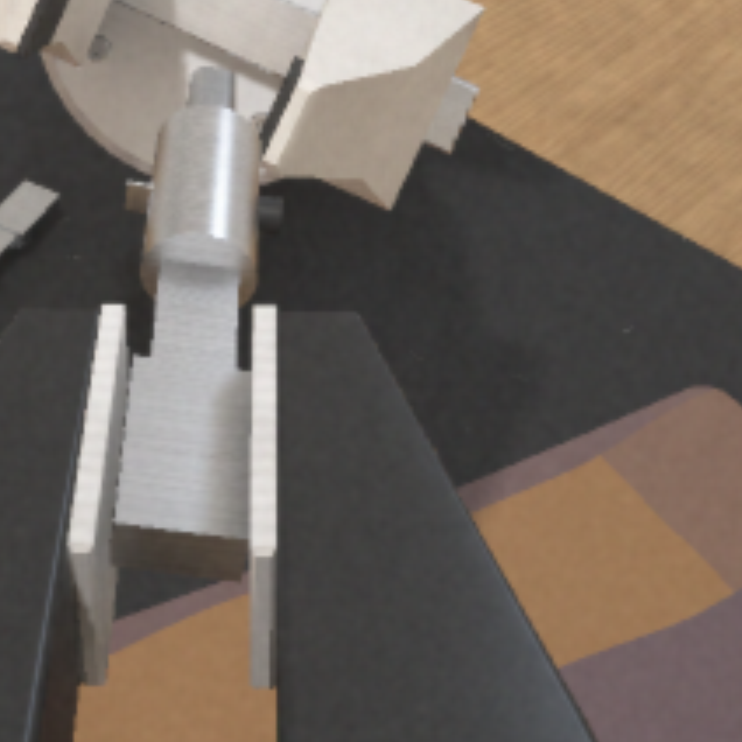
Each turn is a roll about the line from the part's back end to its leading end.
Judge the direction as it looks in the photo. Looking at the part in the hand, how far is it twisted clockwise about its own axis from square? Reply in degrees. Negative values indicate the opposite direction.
9
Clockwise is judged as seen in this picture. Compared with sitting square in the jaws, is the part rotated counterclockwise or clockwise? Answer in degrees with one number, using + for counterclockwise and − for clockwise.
-9
